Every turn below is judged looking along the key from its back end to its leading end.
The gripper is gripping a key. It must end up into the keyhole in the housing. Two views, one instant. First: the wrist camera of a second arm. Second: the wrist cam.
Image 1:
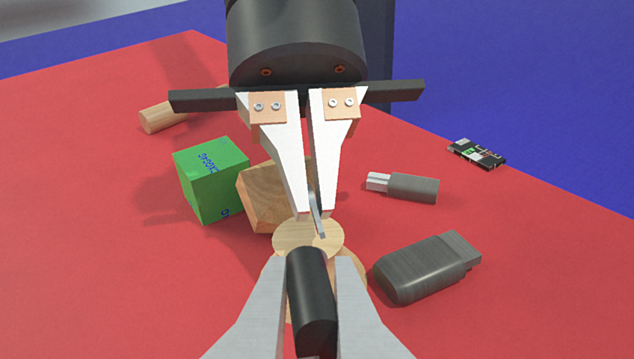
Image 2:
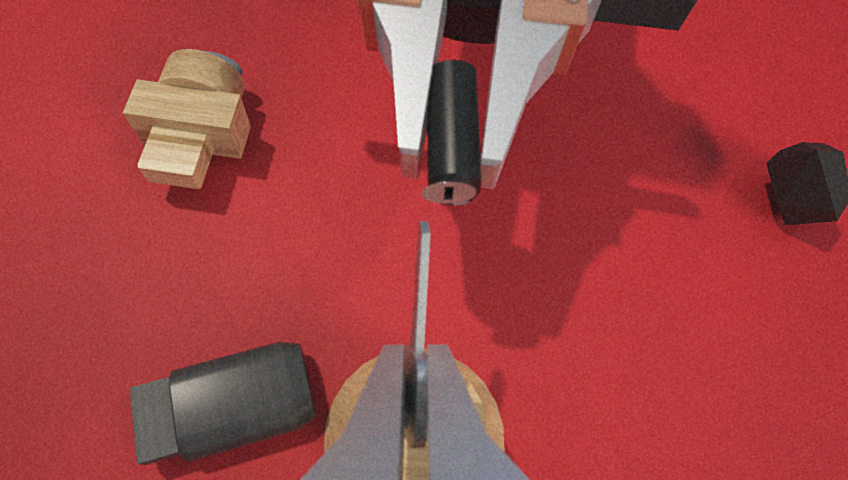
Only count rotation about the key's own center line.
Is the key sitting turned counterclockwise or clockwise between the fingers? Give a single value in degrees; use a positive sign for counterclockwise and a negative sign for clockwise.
-11
